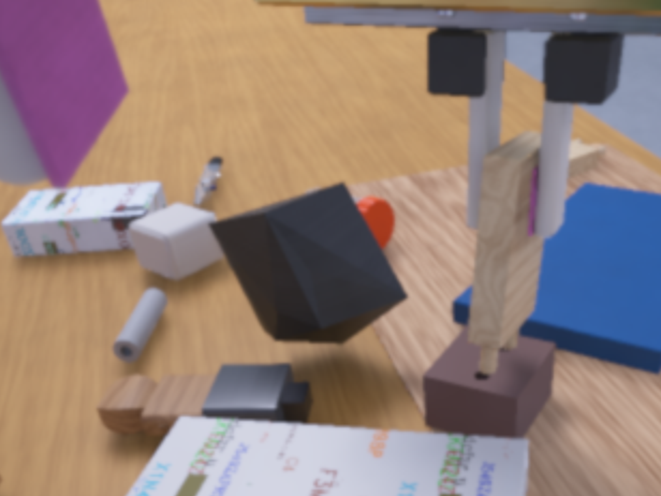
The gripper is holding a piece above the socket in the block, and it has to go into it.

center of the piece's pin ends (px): (498, 358)
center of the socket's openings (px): (493, 361)
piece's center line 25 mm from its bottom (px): (506, 290)
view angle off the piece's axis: 62 deg
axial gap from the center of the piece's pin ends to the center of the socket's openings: 5.8 mm
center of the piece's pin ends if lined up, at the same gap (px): (493, 347)
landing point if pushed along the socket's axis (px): (498, 372)
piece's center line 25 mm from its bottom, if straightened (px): (499, 293)
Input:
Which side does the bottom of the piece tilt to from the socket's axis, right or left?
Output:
left
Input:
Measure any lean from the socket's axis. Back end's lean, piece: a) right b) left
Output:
a
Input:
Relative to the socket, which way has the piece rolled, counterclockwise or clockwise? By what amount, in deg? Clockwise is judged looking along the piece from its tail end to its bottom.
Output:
1 deg counterclockwise
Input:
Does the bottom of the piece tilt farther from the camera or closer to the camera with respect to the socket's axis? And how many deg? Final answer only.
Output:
4 deg closer
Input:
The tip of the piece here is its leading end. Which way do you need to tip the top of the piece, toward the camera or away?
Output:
toward
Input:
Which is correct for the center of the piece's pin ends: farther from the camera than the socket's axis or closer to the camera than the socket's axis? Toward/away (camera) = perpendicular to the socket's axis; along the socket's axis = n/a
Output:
closer
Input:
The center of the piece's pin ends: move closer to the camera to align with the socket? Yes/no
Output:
no
